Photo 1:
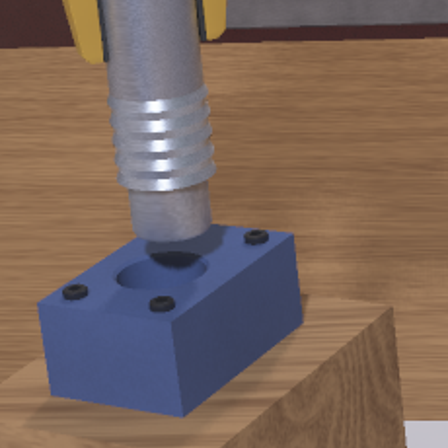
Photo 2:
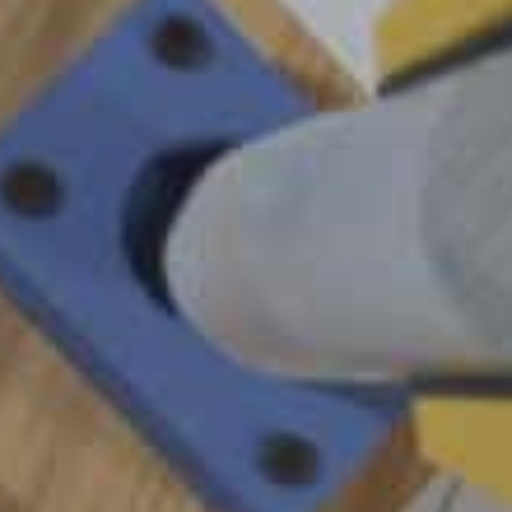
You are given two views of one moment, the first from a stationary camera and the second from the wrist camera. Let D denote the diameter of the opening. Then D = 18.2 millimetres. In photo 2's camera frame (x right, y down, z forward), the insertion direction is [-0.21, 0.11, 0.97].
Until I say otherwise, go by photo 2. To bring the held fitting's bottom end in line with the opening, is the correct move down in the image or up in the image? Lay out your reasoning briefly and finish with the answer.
Leading end at [249, 263], opening at [220, 232]
Gap along the axis ≈ 8.3 mm
Pushed straight in, it lands at [223, 269]
Its miss has a component of 36.6 px down in the image
Scale that way ≈ 10.59 px/mm
Offset = 36.6 / 10.59 = 3.5 mm
Final answer: up
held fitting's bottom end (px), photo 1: [172, 228]
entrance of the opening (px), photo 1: [160, 270]
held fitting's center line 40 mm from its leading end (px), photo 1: [150, 35]
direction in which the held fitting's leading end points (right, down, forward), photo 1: [0.10, 0.94, 0.33]
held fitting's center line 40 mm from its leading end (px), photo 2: [436, 231]
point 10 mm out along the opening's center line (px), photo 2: [253, 222]
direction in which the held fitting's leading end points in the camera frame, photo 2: [-0.21, 0.10, 0.97]
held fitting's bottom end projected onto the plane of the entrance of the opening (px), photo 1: [177, 266]

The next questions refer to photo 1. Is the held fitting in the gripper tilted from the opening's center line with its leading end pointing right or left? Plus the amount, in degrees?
left, 1°
